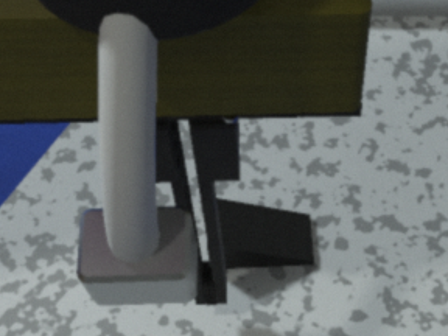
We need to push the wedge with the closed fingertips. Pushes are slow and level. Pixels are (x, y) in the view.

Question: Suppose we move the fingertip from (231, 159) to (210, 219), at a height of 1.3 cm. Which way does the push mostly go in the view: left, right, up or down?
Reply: down

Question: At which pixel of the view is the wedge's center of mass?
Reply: (248, 235)

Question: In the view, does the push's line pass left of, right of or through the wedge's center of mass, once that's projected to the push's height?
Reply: Left of it

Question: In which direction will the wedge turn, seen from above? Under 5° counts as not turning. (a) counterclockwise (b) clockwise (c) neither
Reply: a
